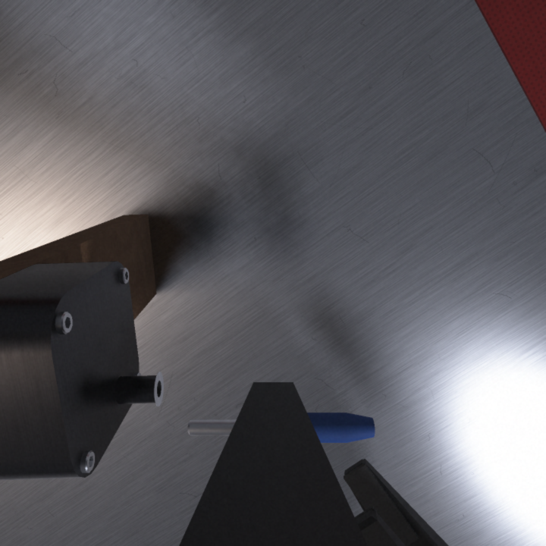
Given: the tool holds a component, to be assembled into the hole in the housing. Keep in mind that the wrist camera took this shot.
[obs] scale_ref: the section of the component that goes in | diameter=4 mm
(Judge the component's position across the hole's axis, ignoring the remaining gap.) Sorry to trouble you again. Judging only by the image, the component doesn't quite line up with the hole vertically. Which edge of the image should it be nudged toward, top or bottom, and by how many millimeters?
Top, 10 mm

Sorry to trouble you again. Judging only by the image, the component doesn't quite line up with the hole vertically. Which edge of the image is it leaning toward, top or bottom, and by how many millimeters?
Bottom, 10 mm
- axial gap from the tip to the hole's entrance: 11 mm
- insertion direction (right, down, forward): [-1.00, 0.03, 0.01]

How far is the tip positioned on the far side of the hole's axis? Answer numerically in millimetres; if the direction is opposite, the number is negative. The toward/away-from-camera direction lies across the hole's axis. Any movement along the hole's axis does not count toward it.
-8

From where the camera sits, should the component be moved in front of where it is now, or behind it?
behind
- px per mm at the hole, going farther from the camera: 0.9

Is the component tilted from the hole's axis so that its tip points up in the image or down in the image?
up
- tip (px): (188,427)
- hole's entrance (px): (159,388)
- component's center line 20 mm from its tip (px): (264,427)
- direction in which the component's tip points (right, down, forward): [-1.00, 0.00, 0.00]
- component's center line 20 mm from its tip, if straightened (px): (264,425)
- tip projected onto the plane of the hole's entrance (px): (148,428)
